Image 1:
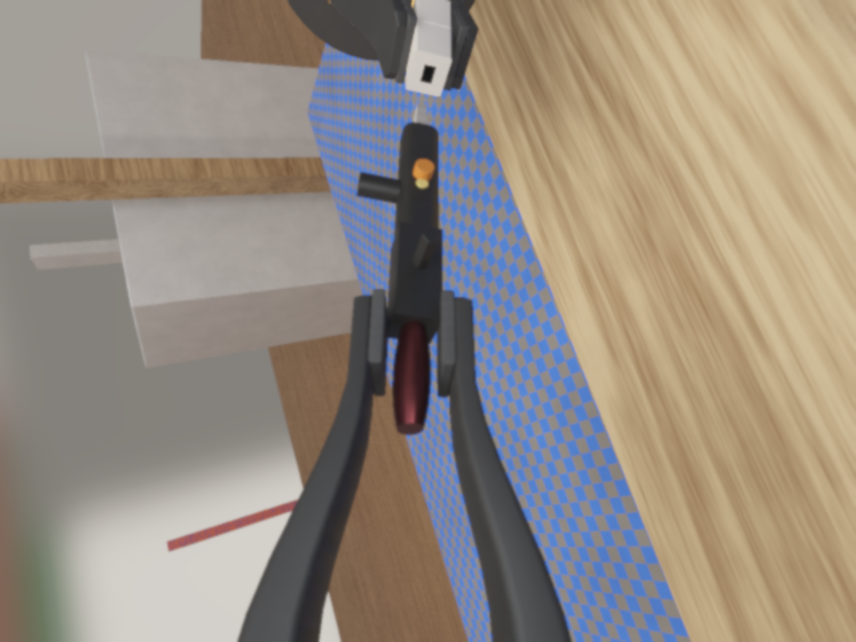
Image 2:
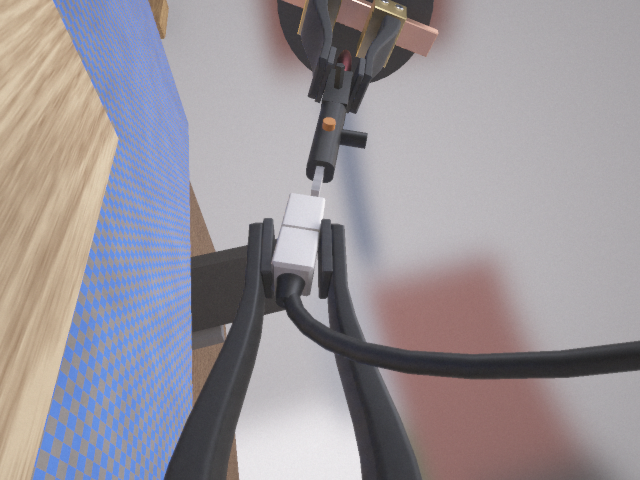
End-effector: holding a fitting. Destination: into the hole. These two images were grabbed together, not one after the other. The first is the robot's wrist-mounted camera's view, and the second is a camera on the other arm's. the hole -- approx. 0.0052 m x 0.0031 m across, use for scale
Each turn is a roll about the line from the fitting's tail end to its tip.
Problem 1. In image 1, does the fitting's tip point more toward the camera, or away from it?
away
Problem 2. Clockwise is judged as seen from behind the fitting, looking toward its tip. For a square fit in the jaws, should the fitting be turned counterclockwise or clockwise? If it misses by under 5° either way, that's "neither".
counterclockwise
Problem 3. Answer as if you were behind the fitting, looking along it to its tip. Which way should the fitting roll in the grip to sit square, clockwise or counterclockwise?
counterclockwise
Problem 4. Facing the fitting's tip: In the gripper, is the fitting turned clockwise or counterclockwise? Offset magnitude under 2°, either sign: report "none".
counterclockwise
